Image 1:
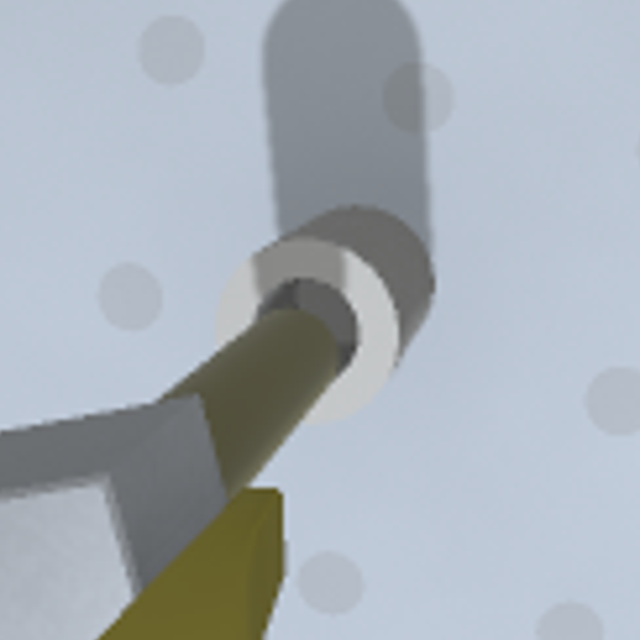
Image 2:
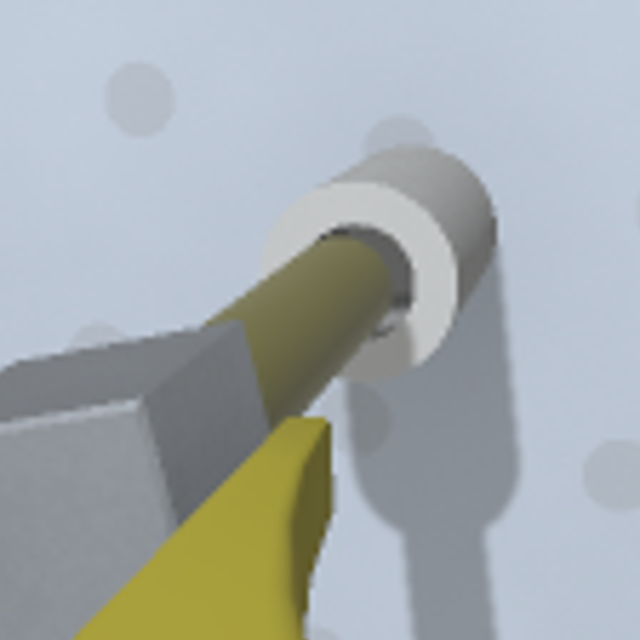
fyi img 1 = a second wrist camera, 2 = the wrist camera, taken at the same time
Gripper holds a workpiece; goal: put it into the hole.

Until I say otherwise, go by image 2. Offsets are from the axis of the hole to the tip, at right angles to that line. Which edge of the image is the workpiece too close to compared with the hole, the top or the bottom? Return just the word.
top
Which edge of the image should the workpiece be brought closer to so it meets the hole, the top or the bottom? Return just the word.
bottom
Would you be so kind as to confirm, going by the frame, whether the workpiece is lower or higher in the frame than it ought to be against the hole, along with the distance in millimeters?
Higher, 1 mm
